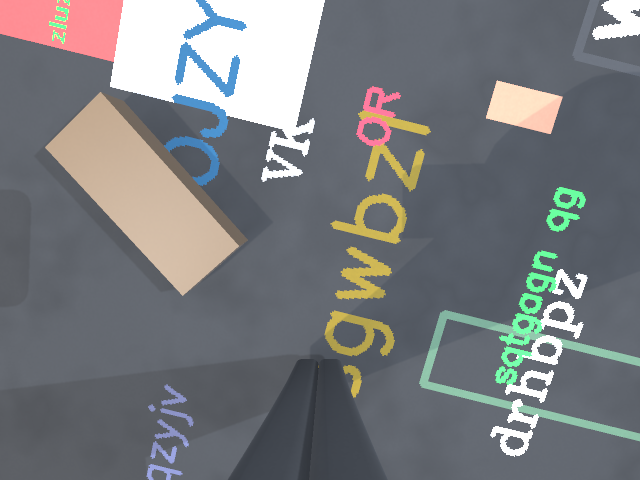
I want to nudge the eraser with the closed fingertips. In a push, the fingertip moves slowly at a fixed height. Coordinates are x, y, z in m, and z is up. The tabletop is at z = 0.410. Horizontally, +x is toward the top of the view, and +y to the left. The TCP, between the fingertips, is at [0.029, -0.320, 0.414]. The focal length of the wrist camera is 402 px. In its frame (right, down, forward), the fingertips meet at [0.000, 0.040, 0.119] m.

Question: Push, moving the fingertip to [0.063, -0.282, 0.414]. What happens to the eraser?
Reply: It slides, and turns clockwise by about 10° (seen from above).
